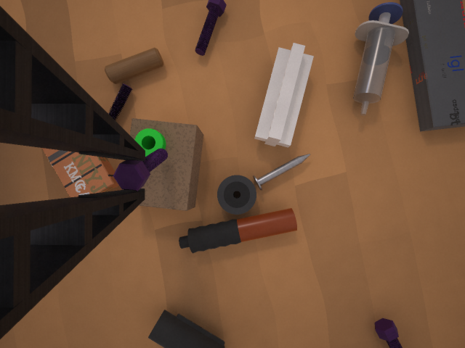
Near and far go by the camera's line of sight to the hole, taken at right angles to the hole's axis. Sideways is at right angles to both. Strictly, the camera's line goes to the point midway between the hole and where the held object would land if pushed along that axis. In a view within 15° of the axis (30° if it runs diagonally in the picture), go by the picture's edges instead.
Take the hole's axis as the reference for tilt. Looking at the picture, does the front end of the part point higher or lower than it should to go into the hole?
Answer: higher

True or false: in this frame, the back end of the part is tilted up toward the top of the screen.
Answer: False

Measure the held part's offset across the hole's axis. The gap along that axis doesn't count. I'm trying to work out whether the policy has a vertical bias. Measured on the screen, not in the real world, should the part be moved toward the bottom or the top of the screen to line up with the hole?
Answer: Top

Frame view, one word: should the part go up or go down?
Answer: up

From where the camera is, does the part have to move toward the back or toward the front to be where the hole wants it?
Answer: back

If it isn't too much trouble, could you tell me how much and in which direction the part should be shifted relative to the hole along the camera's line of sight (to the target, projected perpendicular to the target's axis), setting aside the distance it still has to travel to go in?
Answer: 11.4 mm away from the camera
